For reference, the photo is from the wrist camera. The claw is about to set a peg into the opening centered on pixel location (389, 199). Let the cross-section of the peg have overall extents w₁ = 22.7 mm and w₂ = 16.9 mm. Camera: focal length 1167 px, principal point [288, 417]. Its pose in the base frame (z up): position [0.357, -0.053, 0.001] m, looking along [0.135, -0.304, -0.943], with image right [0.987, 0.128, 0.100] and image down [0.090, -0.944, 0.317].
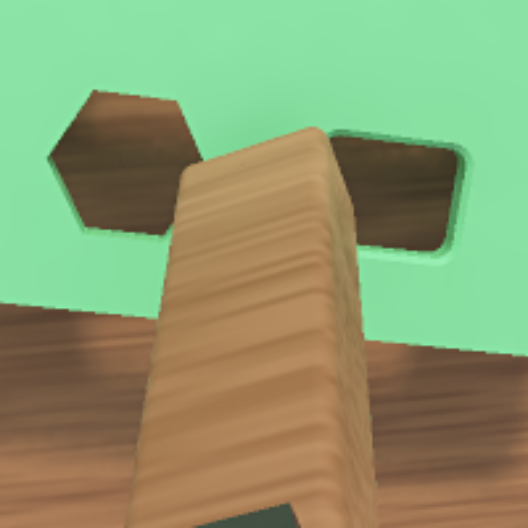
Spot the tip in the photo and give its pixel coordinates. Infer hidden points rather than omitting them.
[268, 194]
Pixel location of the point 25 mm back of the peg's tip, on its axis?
[264, 285]
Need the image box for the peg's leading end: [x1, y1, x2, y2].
[181, 125, 352, 257]
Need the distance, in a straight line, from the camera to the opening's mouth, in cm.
19.0 cm
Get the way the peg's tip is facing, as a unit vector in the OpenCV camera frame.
[0.00, -0.63, 0.78]
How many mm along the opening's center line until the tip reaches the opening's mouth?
Unclear from nearly end-on: probably 0 to 18 mm. A look from the side would settle it.
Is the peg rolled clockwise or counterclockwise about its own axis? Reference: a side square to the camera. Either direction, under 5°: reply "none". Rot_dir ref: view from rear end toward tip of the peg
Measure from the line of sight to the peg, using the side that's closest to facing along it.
counterclockwise
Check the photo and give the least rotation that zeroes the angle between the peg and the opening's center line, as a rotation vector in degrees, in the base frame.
[-21, 3, 0]
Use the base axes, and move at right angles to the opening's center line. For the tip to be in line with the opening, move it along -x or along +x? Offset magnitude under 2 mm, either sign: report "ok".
+x
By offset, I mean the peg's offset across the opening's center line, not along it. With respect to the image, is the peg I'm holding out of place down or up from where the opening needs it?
up
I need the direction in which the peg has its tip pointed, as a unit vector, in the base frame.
[0.05, 0.36, -0.93]
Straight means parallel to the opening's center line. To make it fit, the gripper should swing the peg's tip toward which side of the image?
Left
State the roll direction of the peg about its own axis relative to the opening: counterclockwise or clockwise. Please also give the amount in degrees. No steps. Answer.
28° counterclockwise
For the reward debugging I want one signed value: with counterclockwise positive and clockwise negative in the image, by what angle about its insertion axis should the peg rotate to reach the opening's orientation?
-28°
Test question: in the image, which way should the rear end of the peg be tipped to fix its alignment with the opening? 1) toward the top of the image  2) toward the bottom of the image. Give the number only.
1
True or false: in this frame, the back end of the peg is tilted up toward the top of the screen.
False
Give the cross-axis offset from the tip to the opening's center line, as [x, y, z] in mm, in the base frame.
[20.5, 0.1, 0.0]
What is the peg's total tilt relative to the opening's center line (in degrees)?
21
